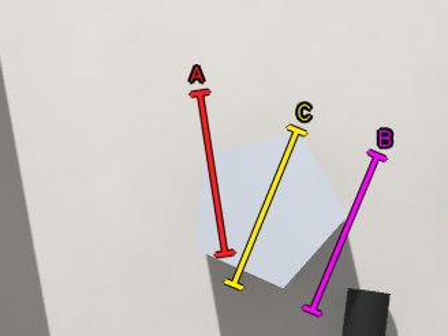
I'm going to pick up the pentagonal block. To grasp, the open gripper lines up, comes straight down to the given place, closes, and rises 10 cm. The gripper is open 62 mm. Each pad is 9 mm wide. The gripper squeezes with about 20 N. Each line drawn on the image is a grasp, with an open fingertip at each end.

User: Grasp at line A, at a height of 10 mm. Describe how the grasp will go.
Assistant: A finger hits the pentagonal block on the way in.
